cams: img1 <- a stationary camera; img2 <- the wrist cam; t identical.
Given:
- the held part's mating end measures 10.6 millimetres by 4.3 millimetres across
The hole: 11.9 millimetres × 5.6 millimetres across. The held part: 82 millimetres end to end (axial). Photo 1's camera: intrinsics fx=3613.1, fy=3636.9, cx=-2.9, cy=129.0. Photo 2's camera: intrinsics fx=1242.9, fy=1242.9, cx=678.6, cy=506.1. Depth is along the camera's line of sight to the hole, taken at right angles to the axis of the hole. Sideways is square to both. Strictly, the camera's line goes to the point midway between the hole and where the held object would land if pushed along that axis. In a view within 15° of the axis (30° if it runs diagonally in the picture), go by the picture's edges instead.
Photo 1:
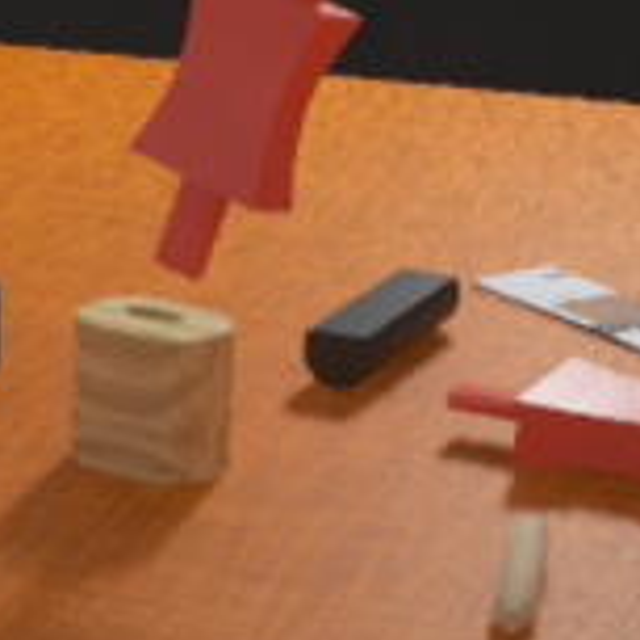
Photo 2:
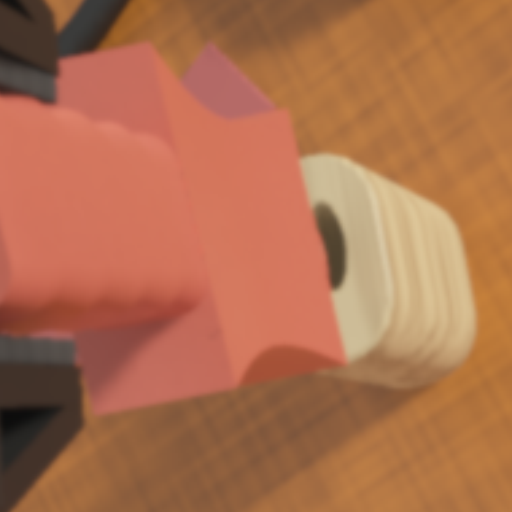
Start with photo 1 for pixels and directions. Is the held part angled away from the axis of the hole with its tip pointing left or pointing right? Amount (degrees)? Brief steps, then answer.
Tip at (176, 270)
30 mm back along its center line: (234, 109)
If it were straight, that would be at (181, 101)
The difference has a component of 53.3 px right
At about 5.82 px/mm, that's 53.3 / 5.82 = 9.2 mm
Its tail end leans asin(9.2 / 30) = 18° that way, so its tip points left
Final answer: 18 degrees left

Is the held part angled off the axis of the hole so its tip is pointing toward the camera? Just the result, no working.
Yes

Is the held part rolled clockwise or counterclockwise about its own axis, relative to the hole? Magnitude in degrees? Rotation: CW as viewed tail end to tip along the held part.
2 degrees clockwise
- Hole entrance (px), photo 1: (154, 313)
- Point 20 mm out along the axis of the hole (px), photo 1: (157, 202)
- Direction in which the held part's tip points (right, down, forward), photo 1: [-0.32, 0.93, 0.19]
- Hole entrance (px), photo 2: (324, 247)
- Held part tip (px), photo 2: (308, 254)
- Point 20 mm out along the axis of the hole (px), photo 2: (231, 212)
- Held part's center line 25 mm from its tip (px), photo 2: (237, 246)
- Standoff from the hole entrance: 8.0 mm
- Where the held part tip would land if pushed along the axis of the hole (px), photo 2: (342, 266)
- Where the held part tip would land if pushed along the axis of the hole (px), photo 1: (175, 314)
